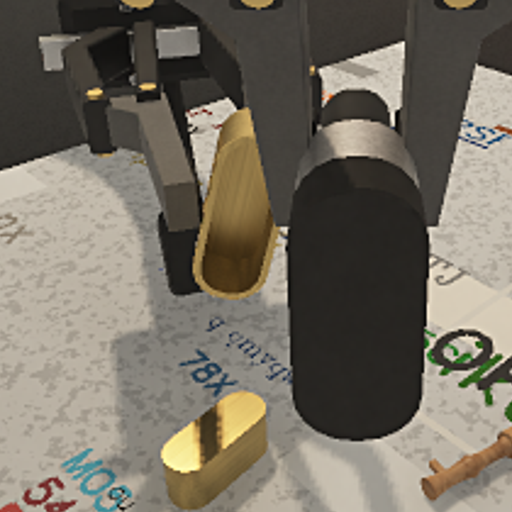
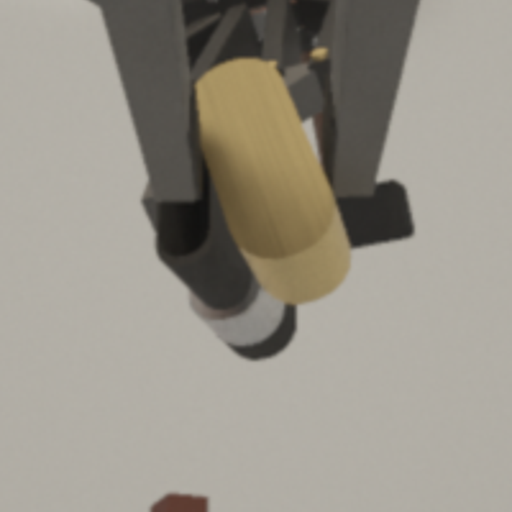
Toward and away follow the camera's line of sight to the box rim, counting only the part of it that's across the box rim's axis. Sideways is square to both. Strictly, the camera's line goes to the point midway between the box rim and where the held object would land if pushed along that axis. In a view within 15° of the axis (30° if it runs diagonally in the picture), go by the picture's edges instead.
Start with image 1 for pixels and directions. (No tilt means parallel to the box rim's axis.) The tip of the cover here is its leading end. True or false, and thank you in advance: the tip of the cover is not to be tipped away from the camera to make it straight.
False

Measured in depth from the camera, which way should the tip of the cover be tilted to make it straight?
Away from the camera

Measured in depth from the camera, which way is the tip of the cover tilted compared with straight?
Toward the camera

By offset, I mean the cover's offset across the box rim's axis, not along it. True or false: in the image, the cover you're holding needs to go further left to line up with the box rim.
False

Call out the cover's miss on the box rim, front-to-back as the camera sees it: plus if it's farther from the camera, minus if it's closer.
+21.3 mm

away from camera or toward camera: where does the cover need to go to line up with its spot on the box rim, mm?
toward camera, 21.3 mm

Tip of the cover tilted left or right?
Right

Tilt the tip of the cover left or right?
Left
